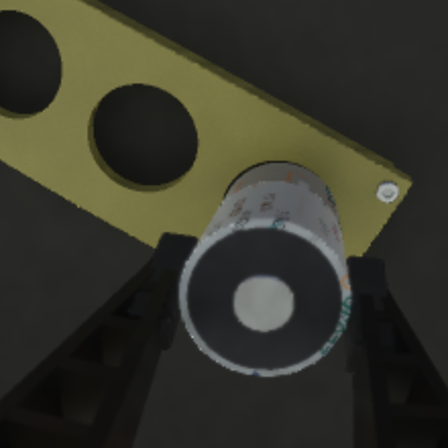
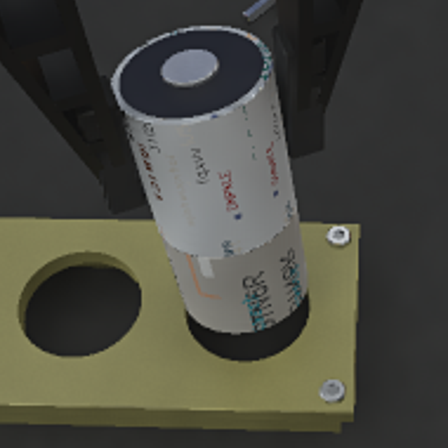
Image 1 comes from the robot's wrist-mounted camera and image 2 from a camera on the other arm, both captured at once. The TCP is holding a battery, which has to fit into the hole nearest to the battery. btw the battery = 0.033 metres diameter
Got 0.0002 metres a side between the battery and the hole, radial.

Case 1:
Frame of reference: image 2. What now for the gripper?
Tilt the battery's back end 3° right and 11° to the near side, pivoting on its tip. Shift the battery 1.7 mm to the near side. Then push it straight in.
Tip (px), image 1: (279, 219)
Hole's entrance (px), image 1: (277, 213)
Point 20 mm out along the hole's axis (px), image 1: (273, 246)
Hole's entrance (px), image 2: (247, 306)
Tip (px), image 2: (245, 285)
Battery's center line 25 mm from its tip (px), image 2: (226, 210)
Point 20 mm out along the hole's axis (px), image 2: (239, 262)
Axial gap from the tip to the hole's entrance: 7.2 mm
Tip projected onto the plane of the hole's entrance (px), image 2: (248, 301)
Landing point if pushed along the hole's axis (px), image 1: (281, 209)
